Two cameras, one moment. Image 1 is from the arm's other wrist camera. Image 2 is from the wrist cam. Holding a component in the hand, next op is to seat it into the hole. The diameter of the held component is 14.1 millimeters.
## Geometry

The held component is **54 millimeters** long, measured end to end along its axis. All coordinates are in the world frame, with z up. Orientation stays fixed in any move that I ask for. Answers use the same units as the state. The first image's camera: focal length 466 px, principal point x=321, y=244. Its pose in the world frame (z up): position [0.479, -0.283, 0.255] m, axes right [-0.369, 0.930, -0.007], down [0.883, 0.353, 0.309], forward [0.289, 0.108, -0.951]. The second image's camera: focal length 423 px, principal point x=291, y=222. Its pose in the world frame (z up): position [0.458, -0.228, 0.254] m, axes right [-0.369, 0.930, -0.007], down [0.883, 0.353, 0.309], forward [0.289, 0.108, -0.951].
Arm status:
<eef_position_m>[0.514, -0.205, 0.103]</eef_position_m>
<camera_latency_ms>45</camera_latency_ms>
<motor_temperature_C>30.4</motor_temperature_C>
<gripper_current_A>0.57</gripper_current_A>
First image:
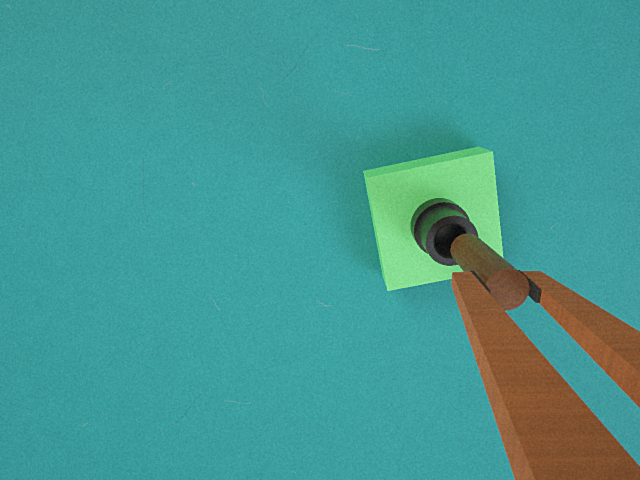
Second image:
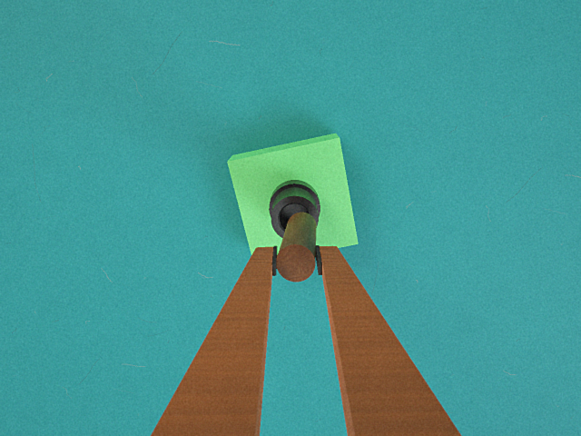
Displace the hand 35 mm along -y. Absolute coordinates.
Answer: [0.514, -0.240, 0.103]

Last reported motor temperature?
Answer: 30.4 C
